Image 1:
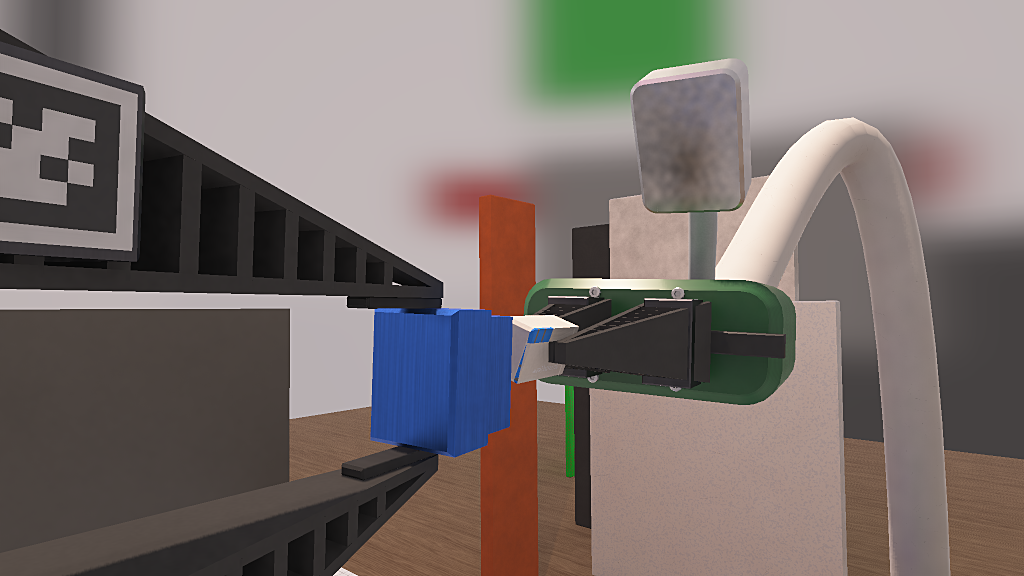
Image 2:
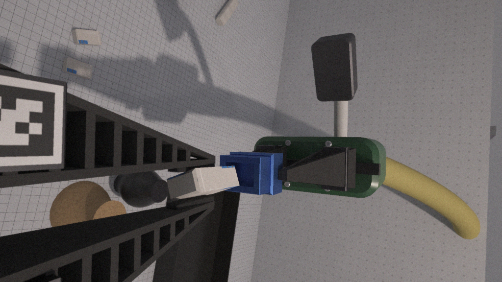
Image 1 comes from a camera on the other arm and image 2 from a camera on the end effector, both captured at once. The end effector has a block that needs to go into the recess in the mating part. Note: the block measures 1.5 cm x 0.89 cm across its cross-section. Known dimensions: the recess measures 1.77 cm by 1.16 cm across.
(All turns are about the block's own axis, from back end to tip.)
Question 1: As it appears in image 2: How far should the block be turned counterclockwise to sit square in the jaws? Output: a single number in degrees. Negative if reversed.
-20
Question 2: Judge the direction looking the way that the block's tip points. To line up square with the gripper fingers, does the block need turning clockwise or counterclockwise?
Clockwise
